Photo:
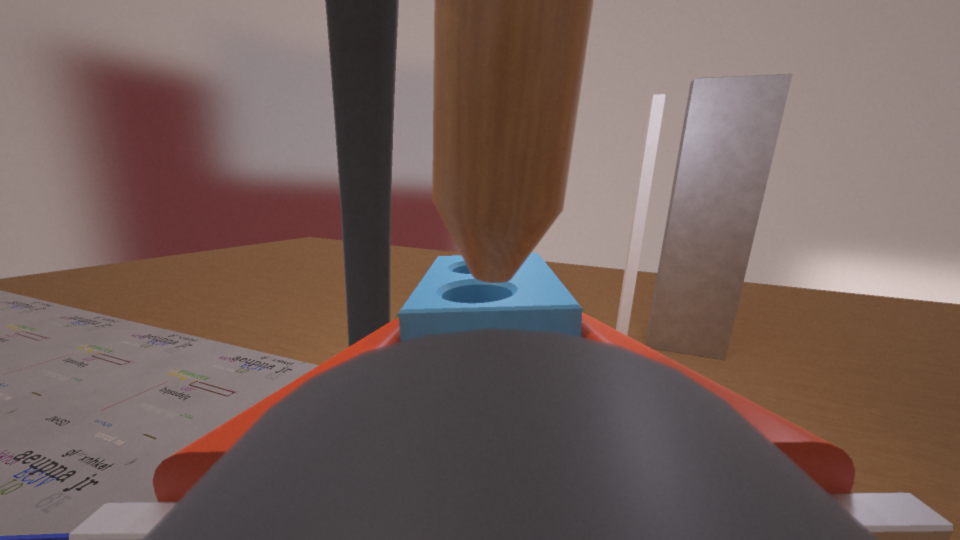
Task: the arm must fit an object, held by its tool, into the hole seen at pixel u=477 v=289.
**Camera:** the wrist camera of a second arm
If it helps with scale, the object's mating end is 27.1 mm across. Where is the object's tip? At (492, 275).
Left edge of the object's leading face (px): (471, 274)
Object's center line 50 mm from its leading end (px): (512, 7)
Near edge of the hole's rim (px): (476, 301)
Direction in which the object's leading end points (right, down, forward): [-0.06, 0.94, 0.34]
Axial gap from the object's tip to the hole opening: 18.5 mm
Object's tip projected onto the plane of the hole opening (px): (494, 349)
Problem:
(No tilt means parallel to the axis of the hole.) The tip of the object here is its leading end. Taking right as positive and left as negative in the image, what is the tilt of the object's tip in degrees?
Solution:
-5°
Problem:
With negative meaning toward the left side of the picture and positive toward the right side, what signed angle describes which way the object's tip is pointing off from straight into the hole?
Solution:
-5°
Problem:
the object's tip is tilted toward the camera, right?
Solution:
no
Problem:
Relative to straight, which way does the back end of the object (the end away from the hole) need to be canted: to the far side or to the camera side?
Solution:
Far side
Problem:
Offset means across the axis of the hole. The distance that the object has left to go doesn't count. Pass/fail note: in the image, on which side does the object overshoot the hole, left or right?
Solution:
Right
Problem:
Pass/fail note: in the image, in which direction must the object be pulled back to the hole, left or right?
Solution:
Left
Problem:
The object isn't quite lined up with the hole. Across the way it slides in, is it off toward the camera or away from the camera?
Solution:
toward
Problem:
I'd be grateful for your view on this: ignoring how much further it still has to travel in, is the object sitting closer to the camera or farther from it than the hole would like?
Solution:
closer
